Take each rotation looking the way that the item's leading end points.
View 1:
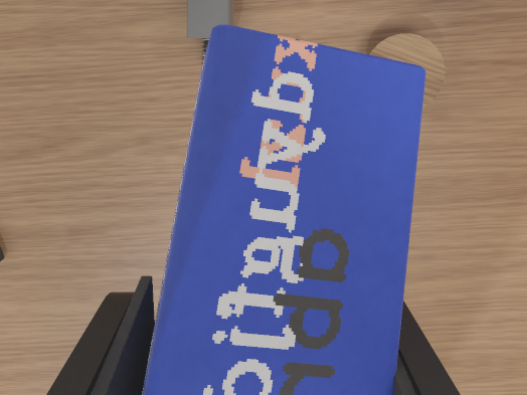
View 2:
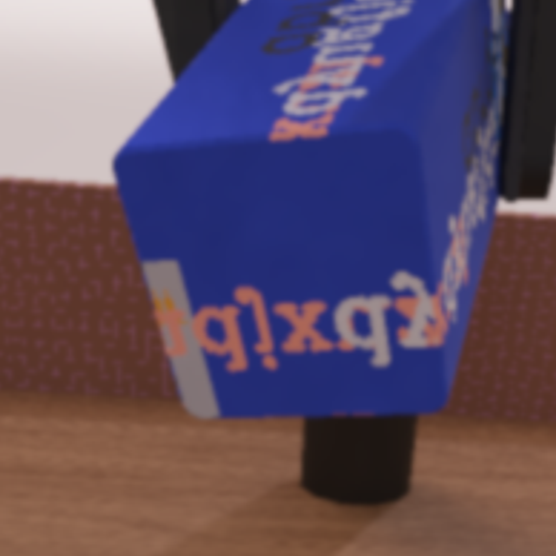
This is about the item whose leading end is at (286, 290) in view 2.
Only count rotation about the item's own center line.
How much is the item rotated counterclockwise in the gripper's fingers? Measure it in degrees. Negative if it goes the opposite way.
-10.2
